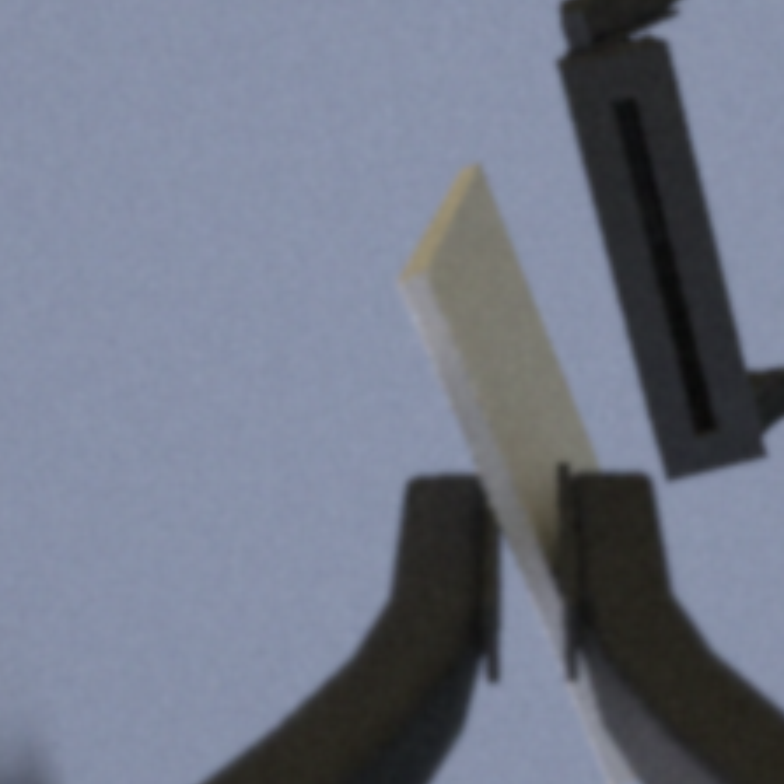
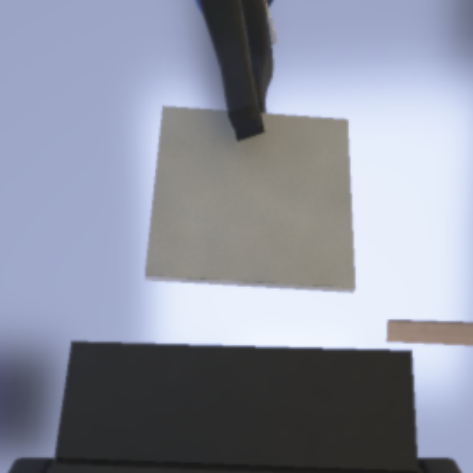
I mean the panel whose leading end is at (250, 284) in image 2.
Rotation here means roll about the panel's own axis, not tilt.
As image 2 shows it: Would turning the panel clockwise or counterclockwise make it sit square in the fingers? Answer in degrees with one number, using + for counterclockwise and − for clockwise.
20
